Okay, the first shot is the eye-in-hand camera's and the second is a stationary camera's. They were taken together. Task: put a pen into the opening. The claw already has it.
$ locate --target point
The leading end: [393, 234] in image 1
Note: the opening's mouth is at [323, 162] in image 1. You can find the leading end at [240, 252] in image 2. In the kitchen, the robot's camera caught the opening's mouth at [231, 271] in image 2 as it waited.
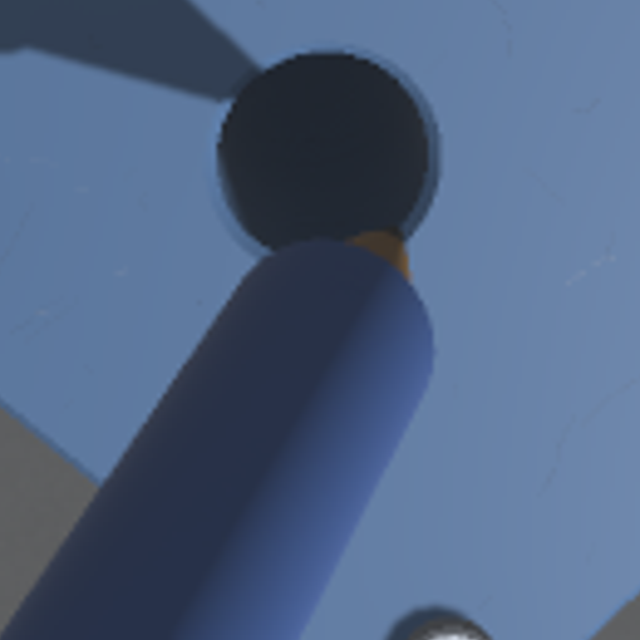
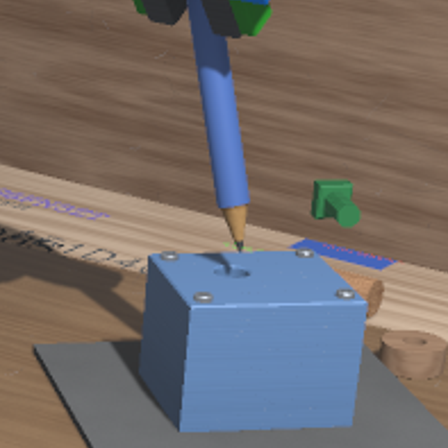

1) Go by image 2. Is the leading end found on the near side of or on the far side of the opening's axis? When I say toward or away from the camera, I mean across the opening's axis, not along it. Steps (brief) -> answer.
Image 2: leading end at [240, 252], opening at [231, 271]
Image 1: leading end at [393, 234], opening at [323, 162]
Let g be the gap along the axis, d the offset away from image 2's camera, and s the offset to the right in image 2
s ≈ 2.2 mm
In image 2 it looks 6.2 mm out along the axis: 0.95 g + 0.32 d = 6.2
In image 1 it looks 4.2 mm out along the axis: 0.31 g - 0.9 d - 0.32 s = 4.2
Solving: g = 7.5 mm, d = -2.9 mm
=> near side

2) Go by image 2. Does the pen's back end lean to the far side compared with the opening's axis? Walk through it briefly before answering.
If it were straight, the pen would be seen about 72° from end-on
It's seen about 79° from end-on
Its back end leans 79 - 72 = 7° to the far side, so its leading end points to the near side
=> yes

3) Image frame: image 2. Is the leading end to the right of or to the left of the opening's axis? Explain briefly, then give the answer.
Leading end at [240, 252], opening at [231, 271]
Gap along the axis ≈ 7.5 mm
Pushed straight in, it lands at [238, 274]
Its miss has a component of 7.0 px right
Scale that way ≈ 3.16 px/mm
Offset = 7.0 / 3.16 = 2.2 mm
=> right

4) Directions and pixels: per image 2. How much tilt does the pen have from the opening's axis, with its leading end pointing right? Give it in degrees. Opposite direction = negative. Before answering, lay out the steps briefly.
Leading end at [240, 252]
50 mm back along its center line: [217, 95]
If it were straight, that would be at [256, 96]
The difference has a component of 39.0 px left
At about 3.27 px/mm, that's 39.0 / 3.27 = 11.9 mm
Its back end leans asin(11.9 / 50) = 14° that way, so its leading end points right
=> +14
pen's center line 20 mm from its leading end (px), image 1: [308, 378]
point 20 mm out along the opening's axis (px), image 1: [343, 293]
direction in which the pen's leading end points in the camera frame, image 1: [0.25, -0.55, 0.79]
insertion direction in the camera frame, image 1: [-0.02, -0.56, 0.83]
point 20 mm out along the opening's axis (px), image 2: [237, 211]
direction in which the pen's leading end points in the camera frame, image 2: [0.18, 0.94, 0.30]
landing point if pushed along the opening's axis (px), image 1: [384, 188]

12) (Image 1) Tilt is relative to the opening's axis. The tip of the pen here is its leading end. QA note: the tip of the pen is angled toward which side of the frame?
Right

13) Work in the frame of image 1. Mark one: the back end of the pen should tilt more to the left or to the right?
right
